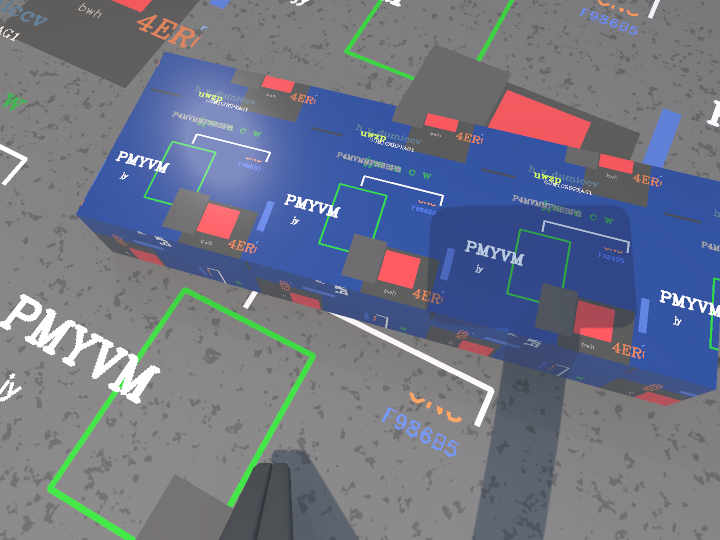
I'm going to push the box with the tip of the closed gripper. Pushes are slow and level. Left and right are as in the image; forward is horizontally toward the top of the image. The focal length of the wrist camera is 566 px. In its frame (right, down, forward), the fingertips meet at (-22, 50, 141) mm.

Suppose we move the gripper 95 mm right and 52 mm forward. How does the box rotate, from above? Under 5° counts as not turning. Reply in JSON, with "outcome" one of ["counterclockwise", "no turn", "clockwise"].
{"outcome": "counterclockwise"}

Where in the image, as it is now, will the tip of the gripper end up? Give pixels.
(617, 276)

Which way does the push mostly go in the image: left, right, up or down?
right

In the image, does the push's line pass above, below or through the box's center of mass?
Below it

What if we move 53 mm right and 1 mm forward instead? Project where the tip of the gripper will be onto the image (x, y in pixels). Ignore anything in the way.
(484, 466)

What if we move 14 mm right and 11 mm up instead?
(327, 466)
